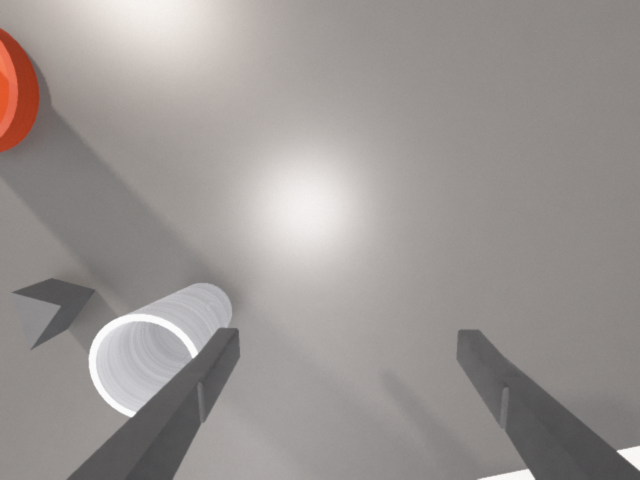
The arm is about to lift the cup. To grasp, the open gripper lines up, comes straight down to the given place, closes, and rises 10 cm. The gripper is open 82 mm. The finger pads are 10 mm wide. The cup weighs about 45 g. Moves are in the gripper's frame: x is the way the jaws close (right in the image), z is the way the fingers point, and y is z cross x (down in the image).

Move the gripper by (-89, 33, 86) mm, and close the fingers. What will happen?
A finger hits the cup on the way in.
